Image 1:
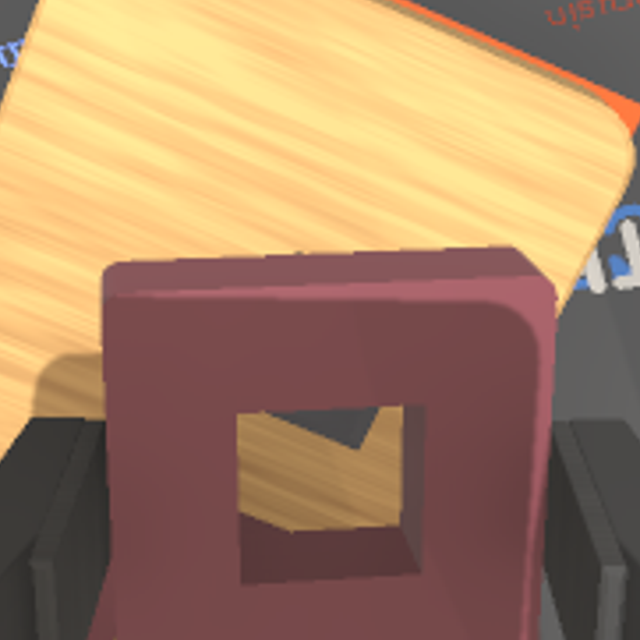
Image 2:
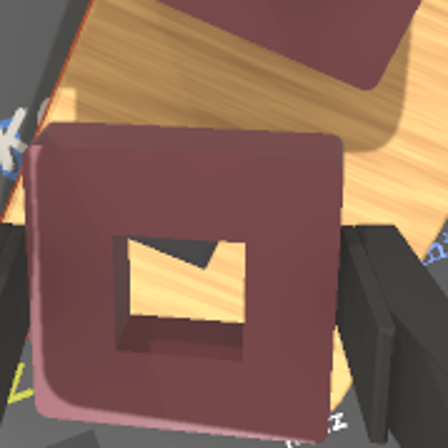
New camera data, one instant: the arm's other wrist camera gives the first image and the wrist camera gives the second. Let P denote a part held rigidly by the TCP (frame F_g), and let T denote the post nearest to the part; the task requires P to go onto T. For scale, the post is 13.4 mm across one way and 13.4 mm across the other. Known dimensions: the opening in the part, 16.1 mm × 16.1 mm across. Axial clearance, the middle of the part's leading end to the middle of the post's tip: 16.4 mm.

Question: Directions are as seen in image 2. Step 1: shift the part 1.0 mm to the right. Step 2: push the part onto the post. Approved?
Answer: Not yet. That move goes the wrong way. Tilt the part's rear end 8° to the right, pivoting on its leading end. Turn it 24° clockwise, as seen from its rear end. Shift the part 1.0 mm to the left. Then slide it straight on.
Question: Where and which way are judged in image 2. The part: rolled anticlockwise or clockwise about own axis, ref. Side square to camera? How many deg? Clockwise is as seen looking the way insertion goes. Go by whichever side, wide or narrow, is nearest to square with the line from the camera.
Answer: Anticlockwise, 16°
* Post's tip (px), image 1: (326, 380)
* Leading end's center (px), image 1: (315, 451)
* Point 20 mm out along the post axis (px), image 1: (326, 460)
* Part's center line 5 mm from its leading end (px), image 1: (323, 473)
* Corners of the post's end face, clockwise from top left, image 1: (302, 322), (388, 358), (349, 436), (265, 401)
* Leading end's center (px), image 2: (189, 264)
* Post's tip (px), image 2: (182, 220)
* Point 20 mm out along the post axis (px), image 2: (182, 280)
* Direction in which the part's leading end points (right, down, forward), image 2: [0.18, -0.35, 0.92]
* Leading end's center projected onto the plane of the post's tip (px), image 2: (189, 216)
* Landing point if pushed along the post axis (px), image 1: (317, 386)
